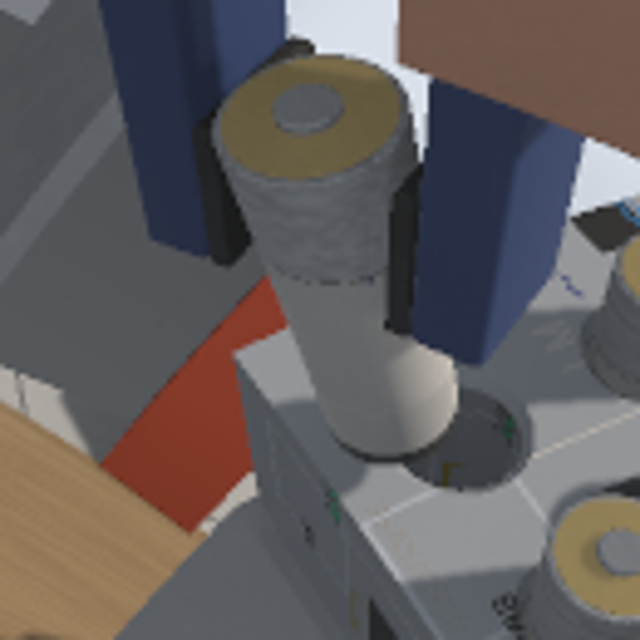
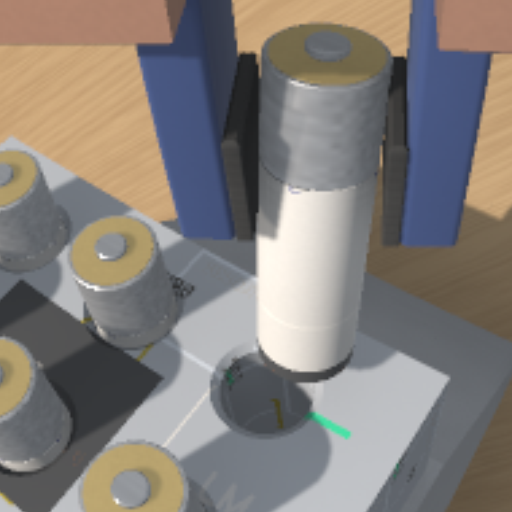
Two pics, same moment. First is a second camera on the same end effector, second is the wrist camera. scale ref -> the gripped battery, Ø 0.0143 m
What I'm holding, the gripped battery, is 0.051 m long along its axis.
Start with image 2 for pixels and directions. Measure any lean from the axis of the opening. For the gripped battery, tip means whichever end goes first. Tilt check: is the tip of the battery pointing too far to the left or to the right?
left

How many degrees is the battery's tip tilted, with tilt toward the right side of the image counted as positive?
-6°

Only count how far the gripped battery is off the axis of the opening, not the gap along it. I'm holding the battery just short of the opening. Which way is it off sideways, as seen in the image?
Right.

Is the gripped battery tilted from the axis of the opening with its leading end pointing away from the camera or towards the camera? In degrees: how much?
Towards, 8°

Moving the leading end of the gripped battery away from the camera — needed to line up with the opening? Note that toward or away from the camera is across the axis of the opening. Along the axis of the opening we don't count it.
No

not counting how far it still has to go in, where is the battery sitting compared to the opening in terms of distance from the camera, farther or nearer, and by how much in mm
farther, 3.3 mm

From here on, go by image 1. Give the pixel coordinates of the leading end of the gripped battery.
[393, 410]

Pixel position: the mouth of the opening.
[458, 431]

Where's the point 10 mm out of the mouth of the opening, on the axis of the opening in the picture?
[464, 382]

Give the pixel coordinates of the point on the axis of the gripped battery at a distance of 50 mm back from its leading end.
[309, 114]

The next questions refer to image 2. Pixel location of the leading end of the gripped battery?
[305, 346]

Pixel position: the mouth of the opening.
[266, 387]

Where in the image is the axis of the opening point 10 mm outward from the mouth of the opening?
[260, 355]

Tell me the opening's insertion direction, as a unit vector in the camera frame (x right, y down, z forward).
[-0.01, 0.70, 0.71]

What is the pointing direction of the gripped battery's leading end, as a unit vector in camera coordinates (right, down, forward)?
[-0.09, 0.80, 0.60]

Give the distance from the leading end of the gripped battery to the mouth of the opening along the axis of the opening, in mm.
5.5 mm

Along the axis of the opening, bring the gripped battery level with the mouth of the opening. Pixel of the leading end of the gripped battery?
[306, 363]

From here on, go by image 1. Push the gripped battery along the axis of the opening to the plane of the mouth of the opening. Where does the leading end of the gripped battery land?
[392, 436]
